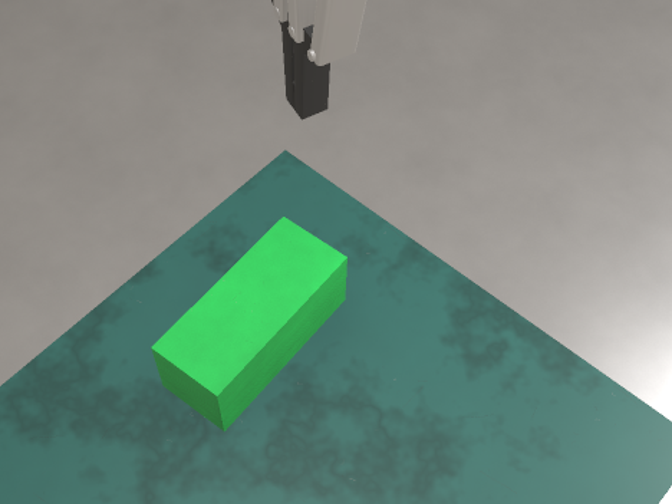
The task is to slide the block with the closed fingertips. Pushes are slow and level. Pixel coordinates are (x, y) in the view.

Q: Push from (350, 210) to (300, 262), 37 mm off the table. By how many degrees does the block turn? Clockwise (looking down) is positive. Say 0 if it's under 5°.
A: 0
